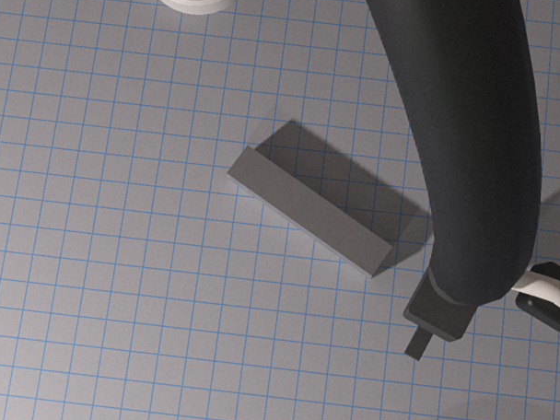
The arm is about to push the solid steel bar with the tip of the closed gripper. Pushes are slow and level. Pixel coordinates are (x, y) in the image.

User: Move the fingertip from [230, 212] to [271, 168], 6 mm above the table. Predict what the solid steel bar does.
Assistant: It slides, and turns clockwise by about 25° (seen from above).
